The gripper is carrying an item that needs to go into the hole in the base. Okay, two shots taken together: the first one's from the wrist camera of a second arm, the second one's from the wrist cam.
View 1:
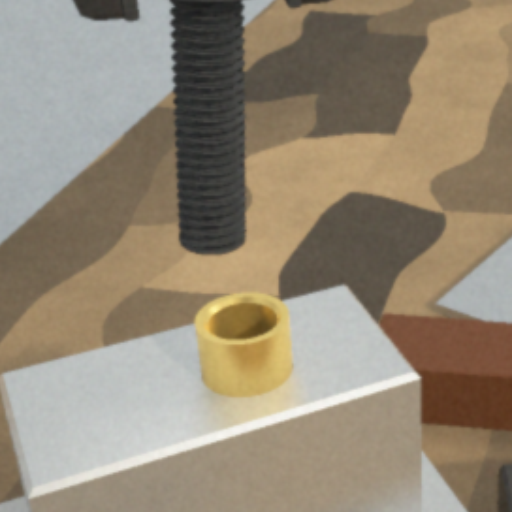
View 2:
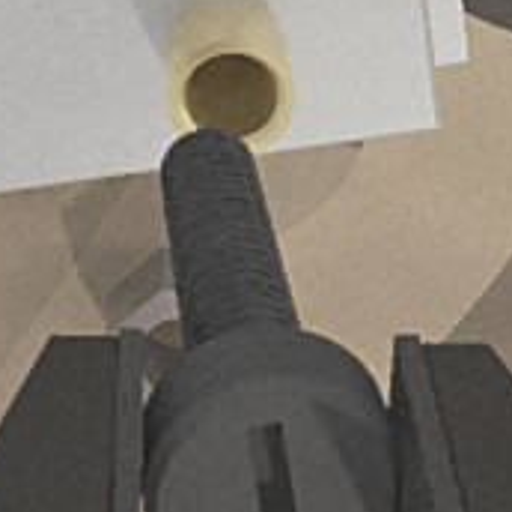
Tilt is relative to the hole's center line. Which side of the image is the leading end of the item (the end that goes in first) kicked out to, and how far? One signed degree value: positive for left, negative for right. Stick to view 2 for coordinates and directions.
4°
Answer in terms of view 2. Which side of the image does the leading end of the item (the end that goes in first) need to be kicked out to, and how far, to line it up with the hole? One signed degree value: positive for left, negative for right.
-4°
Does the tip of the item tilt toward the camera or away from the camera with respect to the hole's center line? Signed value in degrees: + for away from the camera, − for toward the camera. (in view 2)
0
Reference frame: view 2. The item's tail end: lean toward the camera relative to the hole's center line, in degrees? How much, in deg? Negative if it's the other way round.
0
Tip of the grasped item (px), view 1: x=212, y=240
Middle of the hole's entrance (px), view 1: x=242, y=317
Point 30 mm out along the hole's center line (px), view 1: x=227, y=173
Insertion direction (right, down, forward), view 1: [-0.02, 0.88, 0.48]
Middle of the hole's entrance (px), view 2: x=231, y=99
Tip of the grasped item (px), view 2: x=206, y=169
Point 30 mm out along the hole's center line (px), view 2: x=244, y=227
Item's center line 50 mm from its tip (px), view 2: x=268, y=460
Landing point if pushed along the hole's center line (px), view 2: x=202, y=100
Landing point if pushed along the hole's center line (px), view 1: x=221, y=321
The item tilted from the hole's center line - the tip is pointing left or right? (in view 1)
Left
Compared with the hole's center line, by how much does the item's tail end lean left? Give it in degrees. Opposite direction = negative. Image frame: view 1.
-4
